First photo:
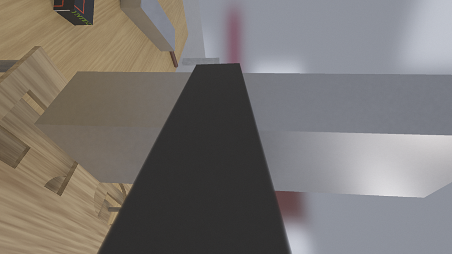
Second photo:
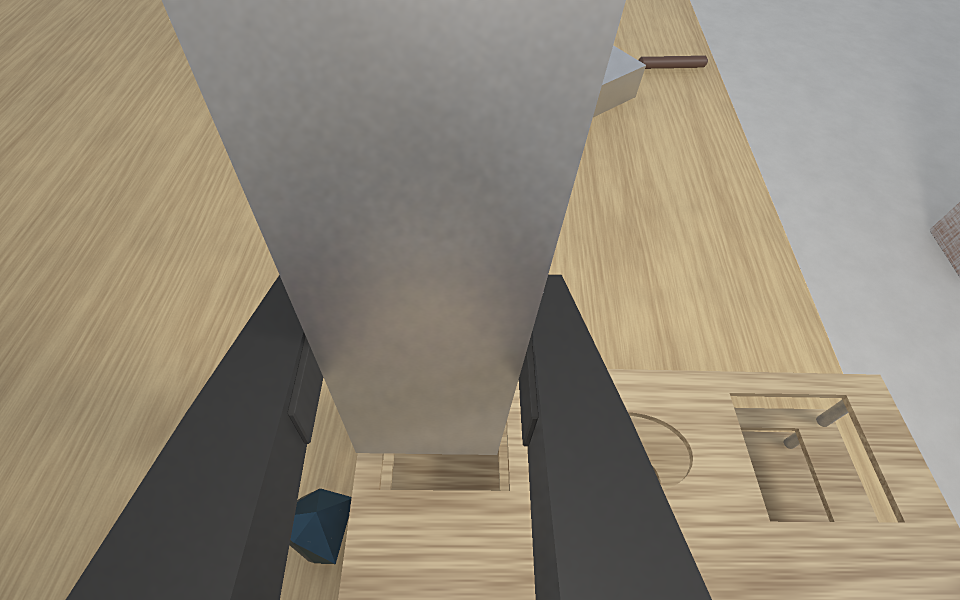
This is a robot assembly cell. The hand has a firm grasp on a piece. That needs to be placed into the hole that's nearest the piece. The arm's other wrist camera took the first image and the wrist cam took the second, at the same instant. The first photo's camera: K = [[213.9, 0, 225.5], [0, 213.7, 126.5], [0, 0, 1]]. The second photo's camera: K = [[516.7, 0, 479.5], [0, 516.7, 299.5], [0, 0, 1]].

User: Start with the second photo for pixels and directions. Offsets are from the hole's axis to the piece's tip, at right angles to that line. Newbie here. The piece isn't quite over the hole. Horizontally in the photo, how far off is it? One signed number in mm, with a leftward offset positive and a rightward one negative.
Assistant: +5 mm
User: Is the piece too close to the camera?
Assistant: No.
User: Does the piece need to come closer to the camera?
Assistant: Yes.
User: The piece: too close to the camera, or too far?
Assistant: Too far
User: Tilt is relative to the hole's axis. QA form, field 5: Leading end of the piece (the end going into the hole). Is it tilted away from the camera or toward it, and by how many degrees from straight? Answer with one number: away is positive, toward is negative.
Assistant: 2°
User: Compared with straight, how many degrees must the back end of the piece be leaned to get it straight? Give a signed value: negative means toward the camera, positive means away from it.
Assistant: +2°
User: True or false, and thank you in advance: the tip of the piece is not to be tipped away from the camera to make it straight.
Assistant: True
